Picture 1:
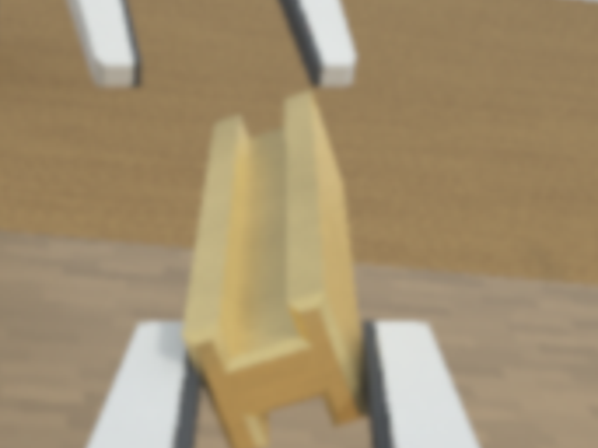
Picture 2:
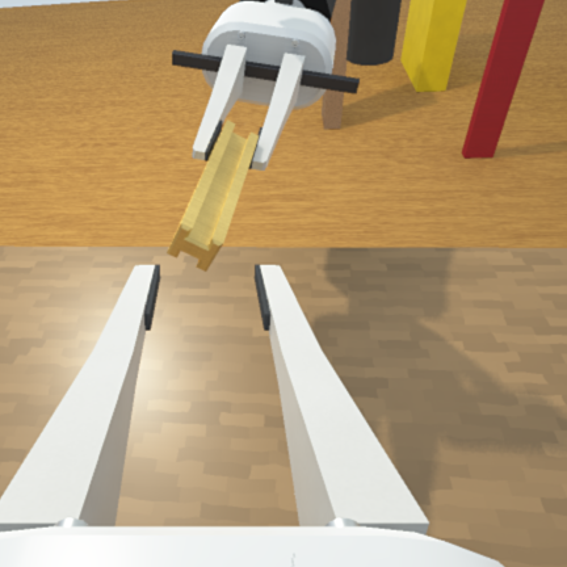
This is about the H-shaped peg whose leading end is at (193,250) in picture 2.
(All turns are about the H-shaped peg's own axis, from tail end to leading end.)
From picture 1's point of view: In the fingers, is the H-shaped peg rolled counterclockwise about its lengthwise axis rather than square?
Yes

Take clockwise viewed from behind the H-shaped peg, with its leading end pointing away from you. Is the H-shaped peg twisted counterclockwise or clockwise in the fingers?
Counterclockwise

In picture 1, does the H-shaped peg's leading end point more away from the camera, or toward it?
Away

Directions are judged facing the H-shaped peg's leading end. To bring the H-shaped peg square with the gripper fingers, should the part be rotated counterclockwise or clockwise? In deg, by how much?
Counterclockwise, 19°

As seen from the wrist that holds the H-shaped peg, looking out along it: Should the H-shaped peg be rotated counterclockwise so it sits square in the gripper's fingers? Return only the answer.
No
